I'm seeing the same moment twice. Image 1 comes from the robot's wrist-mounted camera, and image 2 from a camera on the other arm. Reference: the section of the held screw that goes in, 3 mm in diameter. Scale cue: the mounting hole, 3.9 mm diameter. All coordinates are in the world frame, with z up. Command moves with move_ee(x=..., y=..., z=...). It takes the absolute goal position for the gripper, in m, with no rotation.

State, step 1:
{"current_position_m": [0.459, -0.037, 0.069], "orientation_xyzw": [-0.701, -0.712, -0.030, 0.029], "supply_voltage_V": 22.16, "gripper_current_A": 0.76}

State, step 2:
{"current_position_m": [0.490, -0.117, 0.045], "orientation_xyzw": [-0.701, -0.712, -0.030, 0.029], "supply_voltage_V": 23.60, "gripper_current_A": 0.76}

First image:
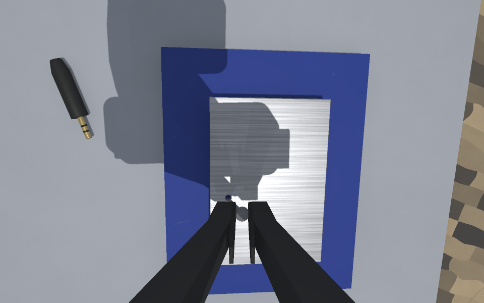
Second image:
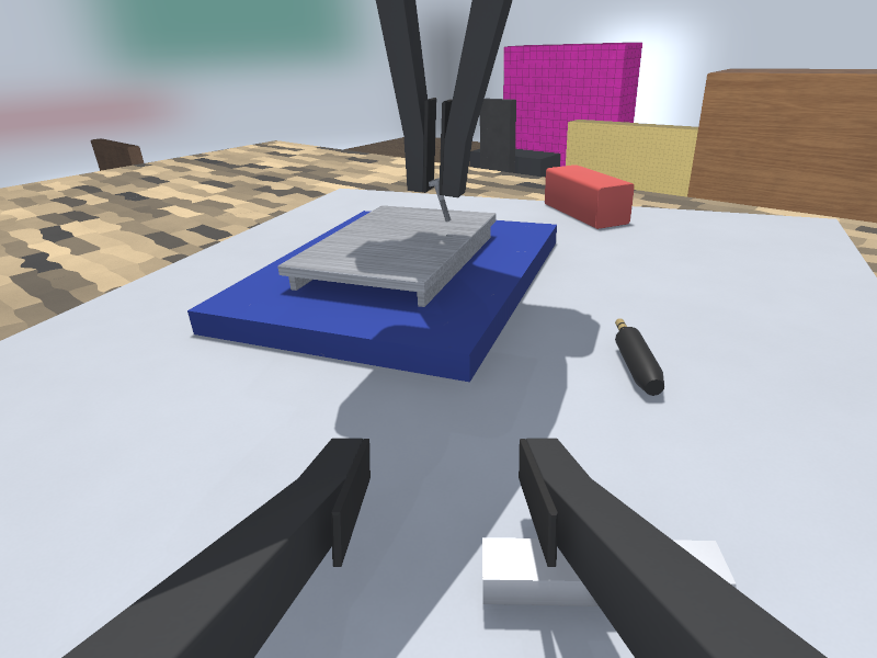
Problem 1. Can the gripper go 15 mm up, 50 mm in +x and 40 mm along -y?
move_ee(x=0.540, y=-0.157, z=0.060)
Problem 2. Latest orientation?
[-0.701, -0.712, -0.030, 0.029]
